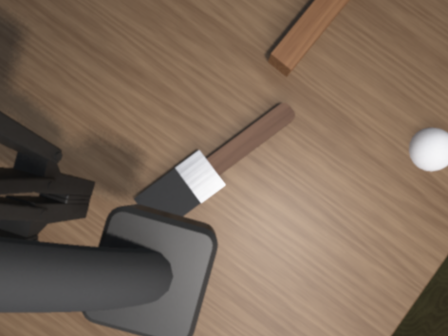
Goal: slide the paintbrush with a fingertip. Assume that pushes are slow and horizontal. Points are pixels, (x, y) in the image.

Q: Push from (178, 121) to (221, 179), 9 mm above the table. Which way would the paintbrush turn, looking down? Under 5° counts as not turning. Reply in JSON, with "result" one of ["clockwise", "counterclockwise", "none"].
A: {"result": "clockwise"}
